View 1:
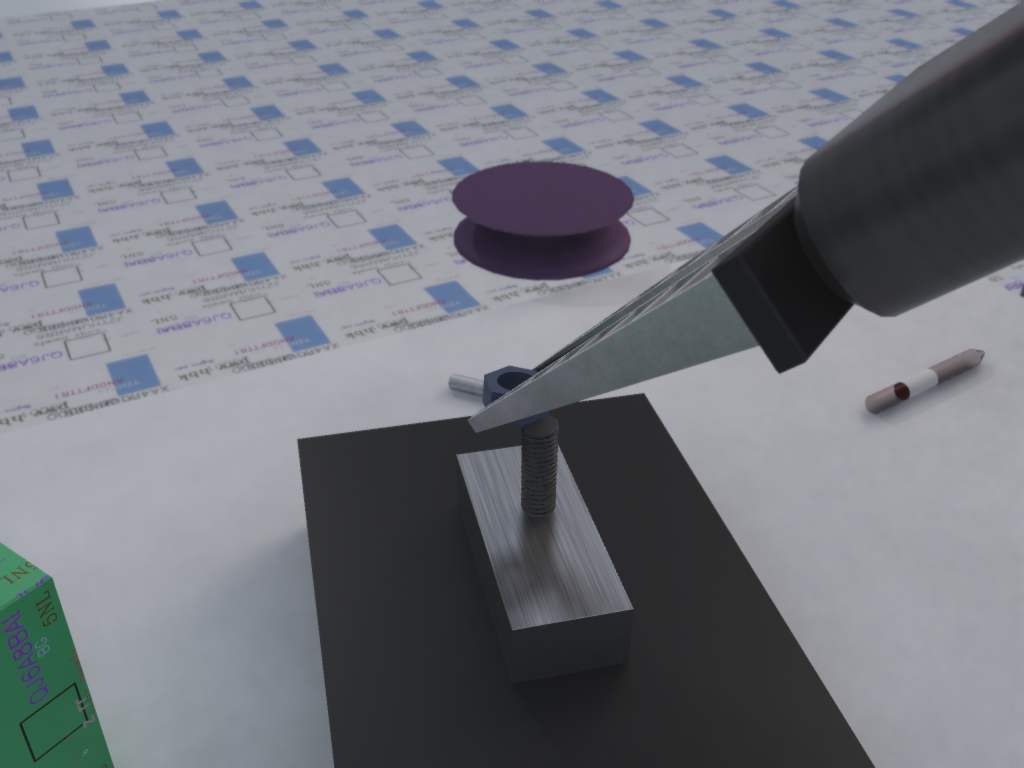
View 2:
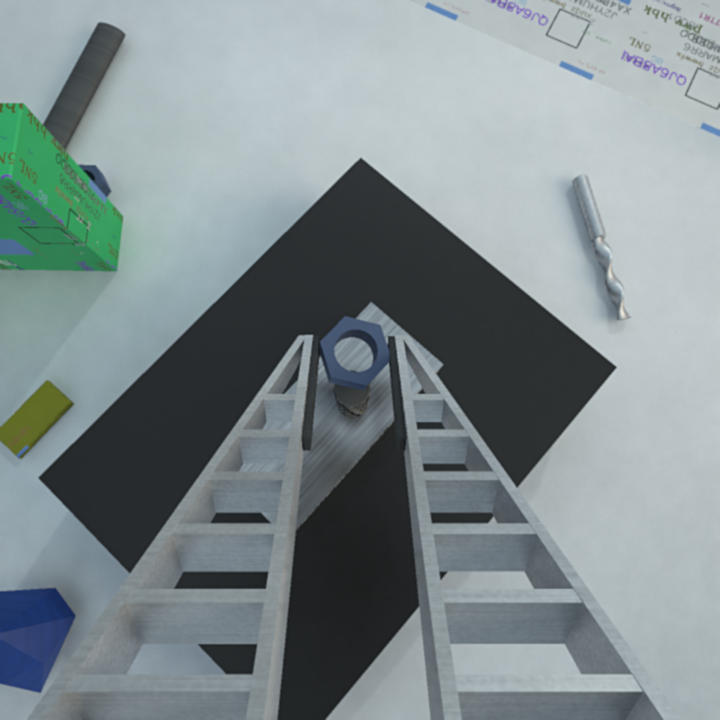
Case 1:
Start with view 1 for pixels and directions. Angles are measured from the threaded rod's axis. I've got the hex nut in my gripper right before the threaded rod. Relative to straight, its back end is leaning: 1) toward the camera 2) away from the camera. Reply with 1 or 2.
2
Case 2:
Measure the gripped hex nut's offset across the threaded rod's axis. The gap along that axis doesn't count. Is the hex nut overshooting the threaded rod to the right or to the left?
left
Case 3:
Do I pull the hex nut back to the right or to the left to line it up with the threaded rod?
right
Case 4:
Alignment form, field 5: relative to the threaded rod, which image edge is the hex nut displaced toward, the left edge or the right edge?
Left edge
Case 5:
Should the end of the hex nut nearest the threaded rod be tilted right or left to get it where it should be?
right
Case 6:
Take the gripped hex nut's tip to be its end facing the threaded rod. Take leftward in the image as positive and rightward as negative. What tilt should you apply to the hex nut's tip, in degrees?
-3.7°
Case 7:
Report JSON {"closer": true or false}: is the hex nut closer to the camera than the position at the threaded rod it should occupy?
{"closer": false}
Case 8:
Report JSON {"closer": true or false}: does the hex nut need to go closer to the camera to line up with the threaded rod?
{"closer": true}
